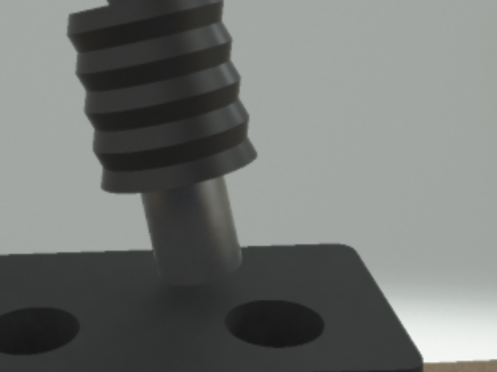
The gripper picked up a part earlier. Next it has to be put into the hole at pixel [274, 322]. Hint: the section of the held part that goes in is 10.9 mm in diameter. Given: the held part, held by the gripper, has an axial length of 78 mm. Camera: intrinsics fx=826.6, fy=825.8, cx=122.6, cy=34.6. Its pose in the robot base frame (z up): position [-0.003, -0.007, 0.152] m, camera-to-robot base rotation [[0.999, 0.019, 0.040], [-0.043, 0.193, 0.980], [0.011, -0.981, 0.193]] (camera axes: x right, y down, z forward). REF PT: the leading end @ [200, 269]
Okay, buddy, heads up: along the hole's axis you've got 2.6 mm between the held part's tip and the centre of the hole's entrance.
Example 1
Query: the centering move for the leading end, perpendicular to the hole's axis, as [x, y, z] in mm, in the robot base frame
[7.1, -9.4, -2.7]

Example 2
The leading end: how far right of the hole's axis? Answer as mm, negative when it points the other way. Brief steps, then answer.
Leading end at [200, 269], hole at [274, 322]
Gap along the axis ≈ 2.6 mm
Pushed straight in, it lands at [201, 288]
Its miss has a component of 71.4 px left
Scale that way ≈ 8.3 px/mm
Offset = 71.4 / 8.3 = 8.6 mm
=> -8.6

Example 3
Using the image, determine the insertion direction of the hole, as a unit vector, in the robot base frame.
[0.07, 0.33, -0.94]

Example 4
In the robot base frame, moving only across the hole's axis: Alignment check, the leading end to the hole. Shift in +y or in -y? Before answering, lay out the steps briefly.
Move right ≈ 8.6 mm, along [0.98, -0.17, 0.01]
Move away from the camera ≈ -8.6 mm, along [0.16, 0.93, 0.33]
y: 8.6 × -0.17 + -8.6 × 0.93 = -9.5 mm
=> -y

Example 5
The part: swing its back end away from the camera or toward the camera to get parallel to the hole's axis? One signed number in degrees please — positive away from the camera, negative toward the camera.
-5

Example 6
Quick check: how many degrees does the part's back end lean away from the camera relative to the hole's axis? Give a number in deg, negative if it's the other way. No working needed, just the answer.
5

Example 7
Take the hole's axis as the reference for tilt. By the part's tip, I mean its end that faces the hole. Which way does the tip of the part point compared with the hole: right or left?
Right

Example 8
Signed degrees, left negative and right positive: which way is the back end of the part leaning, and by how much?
-11°

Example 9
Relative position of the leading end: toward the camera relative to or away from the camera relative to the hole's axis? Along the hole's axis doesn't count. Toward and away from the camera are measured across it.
Away

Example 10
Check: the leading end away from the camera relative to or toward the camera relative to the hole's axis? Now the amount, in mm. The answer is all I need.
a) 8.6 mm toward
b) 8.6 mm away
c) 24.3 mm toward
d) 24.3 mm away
b

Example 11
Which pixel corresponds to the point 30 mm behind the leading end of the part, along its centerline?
[149, 39]

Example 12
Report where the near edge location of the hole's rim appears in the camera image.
[277, 347]

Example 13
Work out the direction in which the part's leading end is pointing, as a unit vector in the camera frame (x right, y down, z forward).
[0.22, 0.98, 0.03]
